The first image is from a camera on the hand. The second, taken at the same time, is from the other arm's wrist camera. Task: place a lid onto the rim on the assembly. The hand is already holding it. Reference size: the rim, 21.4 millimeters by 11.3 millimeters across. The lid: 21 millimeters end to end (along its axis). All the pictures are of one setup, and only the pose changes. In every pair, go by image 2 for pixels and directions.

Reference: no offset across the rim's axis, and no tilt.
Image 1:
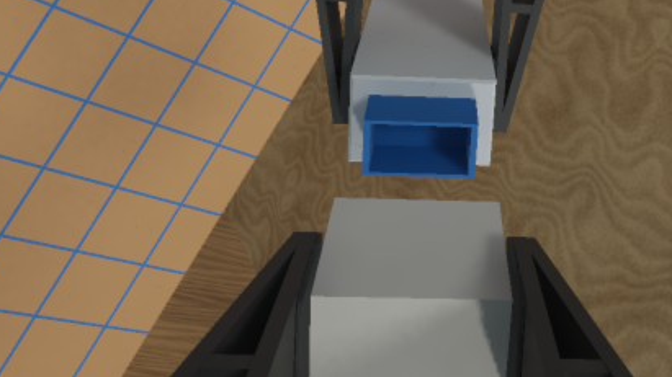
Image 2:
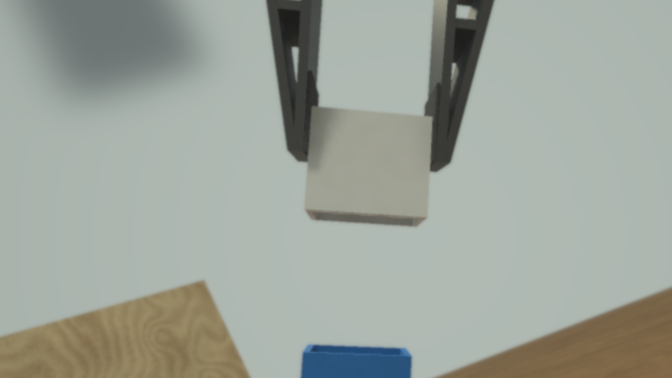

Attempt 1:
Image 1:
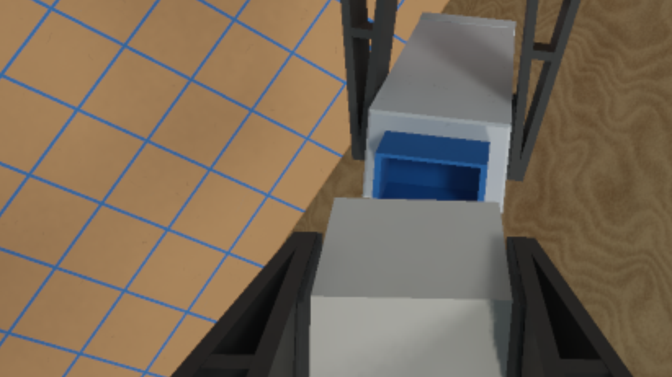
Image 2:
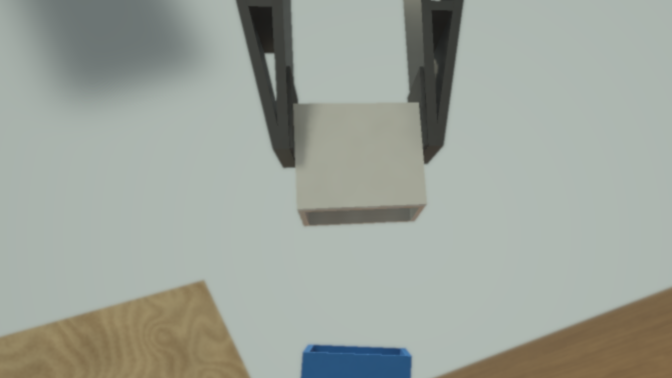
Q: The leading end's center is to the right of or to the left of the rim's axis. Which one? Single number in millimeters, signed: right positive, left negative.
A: -1
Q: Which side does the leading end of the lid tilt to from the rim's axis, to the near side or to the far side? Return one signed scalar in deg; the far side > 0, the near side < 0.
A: -5
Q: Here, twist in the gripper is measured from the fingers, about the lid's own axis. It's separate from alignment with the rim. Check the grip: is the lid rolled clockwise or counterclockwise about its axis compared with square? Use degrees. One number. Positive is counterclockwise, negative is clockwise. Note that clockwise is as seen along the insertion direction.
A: 0
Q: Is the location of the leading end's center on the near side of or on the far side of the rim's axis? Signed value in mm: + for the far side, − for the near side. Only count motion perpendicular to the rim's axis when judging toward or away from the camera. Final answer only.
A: -5
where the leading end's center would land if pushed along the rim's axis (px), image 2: (353, 353)
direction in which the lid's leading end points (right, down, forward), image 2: [0.07, 0.98, -0.18]

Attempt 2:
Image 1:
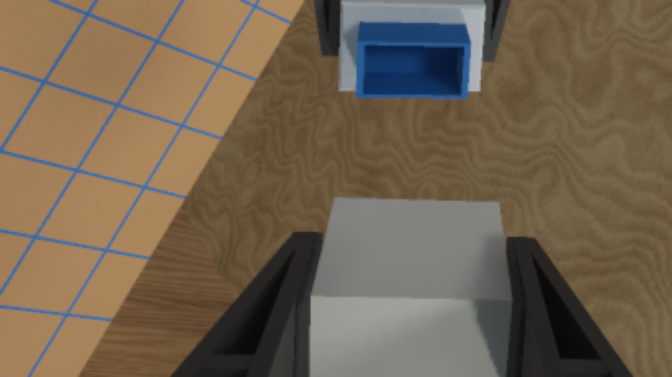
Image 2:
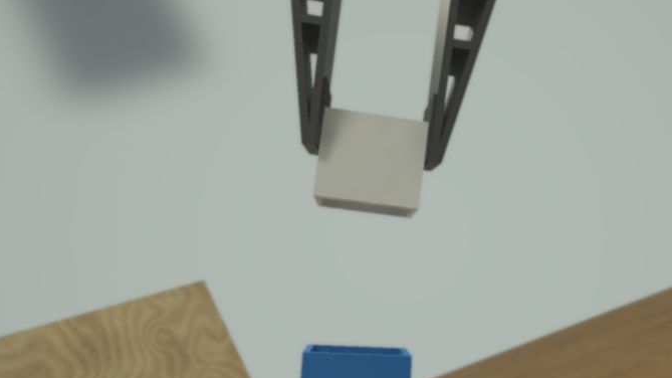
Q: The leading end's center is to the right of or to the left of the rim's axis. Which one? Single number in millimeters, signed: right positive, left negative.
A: 0
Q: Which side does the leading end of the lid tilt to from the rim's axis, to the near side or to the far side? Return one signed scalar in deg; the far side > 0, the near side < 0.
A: 0
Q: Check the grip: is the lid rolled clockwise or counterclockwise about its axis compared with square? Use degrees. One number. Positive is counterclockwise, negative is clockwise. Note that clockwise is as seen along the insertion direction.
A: 0
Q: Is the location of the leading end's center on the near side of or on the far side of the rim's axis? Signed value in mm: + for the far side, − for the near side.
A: 14
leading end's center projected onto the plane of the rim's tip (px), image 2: (357, 341)
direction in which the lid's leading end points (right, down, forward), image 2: [-0.11, 0.99, -0.11]

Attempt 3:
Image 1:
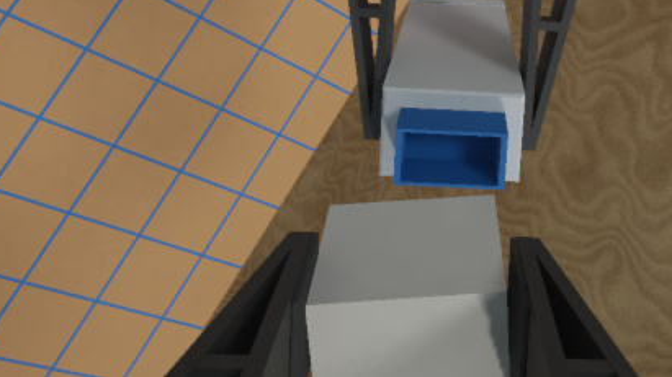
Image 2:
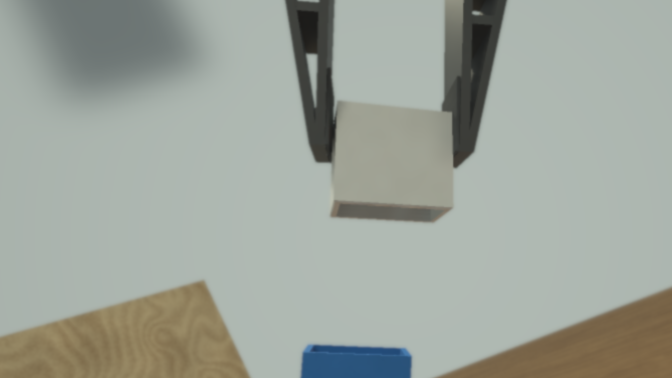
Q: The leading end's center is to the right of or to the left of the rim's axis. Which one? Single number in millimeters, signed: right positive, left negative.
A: 5
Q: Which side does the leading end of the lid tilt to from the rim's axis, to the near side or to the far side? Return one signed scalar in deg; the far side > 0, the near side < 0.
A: -5
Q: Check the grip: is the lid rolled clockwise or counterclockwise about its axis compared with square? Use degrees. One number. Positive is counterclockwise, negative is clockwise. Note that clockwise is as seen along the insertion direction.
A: 6
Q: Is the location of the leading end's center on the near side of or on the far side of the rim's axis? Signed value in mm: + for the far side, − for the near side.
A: 0
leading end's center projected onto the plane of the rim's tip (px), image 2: (381, 350)
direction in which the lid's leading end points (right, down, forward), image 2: [-0.01, 0.98, -0.19]

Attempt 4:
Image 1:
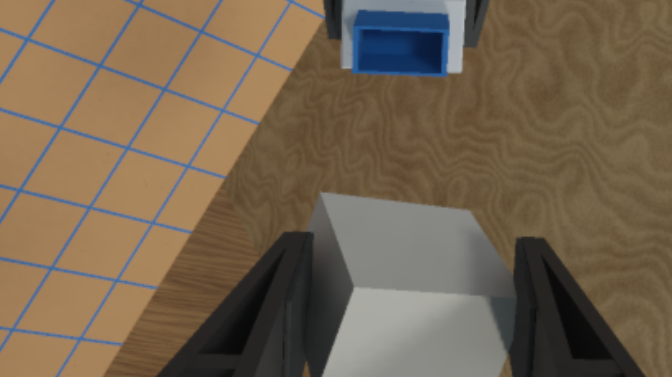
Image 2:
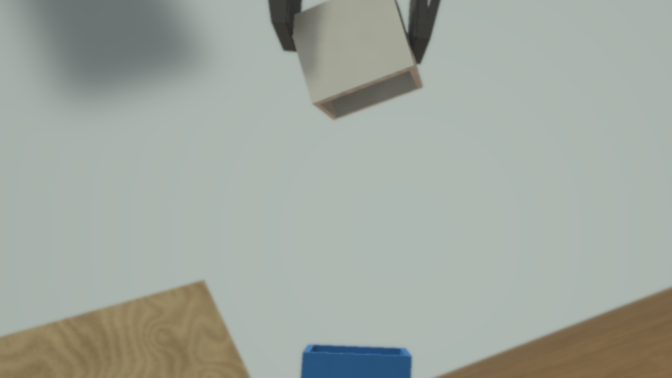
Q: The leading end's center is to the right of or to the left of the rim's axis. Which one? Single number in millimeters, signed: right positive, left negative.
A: -1
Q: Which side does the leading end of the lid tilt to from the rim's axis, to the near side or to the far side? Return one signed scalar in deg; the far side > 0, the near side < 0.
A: 1
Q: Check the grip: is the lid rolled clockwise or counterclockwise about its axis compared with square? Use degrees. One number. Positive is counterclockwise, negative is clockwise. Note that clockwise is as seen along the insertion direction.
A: -17
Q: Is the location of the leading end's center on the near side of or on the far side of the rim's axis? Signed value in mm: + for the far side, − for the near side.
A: 7
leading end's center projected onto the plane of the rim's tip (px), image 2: (355, 344)
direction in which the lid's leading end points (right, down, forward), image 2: [0.28, 0.96, -0.06]

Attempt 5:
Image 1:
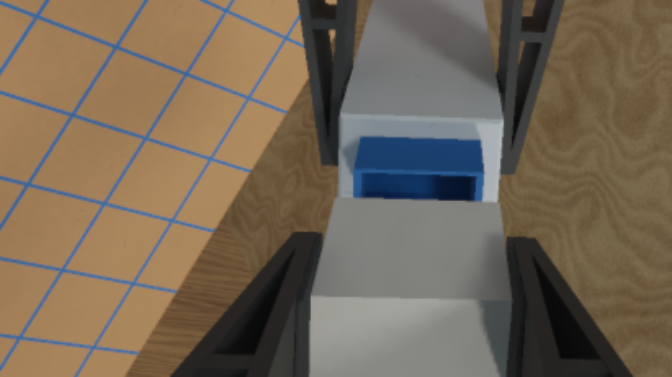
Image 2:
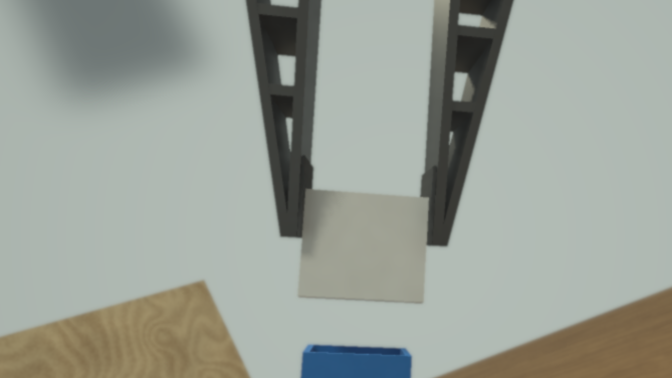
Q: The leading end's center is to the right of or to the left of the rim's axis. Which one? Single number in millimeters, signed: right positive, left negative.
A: 0
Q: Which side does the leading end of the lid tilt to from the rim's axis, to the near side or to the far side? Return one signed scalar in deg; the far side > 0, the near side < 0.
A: 0
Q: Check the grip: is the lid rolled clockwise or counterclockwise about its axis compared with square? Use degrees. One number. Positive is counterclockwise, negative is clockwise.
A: 0
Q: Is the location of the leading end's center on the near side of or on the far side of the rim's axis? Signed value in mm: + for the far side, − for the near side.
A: 0
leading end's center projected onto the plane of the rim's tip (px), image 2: (357, 349)
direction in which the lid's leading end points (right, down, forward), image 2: [-0.05, 0.99, -0.11]
